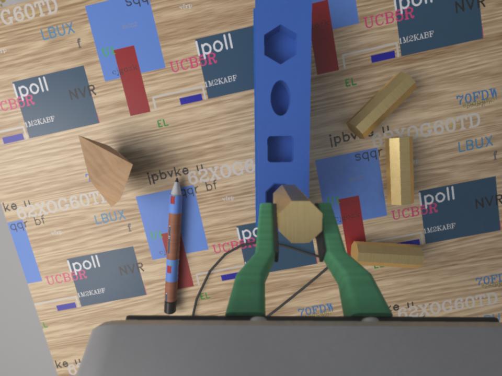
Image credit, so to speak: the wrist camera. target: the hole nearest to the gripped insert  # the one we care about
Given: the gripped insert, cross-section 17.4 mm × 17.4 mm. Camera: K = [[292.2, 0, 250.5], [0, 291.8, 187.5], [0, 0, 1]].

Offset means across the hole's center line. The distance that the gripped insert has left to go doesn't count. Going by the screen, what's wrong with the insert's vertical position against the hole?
It's high
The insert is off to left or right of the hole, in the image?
Right
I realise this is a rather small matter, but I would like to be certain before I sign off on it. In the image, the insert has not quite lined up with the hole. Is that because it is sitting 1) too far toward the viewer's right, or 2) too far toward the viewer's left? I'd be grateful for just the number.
1
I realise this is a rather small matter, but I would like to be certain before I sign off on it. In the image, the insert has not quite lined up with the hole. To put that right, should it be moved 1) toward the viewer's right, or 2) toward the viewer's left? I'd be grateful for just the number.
2
